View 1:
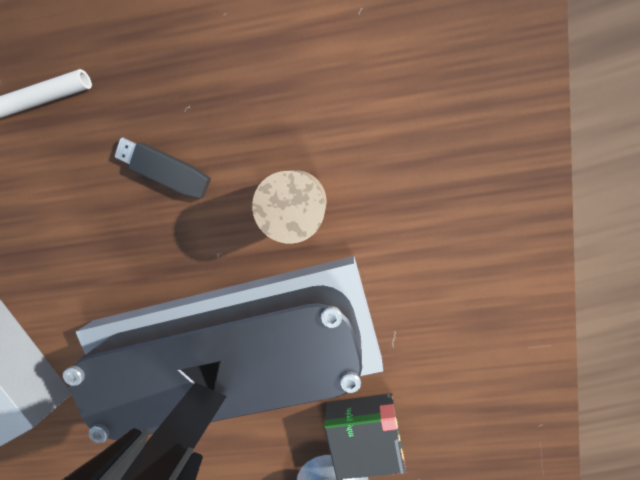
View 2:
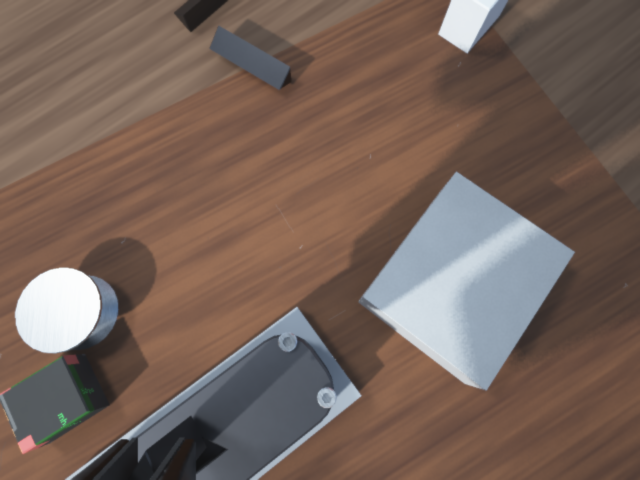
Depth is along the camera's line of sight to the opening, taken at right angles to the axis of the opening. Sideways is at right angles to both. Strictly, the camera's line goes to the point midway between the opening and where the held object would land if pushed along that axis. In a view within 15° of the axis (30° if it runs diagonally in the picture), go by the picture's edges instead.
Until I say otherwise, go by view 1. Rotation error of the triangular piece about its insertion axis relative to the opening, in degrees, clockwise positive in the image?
+37
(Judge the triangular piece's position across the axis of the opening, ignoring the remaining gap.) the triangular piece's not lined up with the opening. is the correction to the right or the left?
to the left
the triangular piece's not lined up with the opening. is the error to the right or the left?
to the right
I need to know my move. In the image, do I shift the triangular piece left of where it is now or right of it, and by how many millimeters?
Left of it, 5 mm
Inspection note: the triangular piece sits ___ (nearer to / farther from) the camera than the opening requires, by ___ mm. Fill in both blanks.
Farther from, 5 mm
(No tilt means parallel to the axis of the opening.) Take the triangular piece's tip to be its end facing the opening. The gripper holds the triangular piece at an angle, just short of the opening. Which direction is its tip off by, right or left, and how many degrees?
Right, 3 degrees
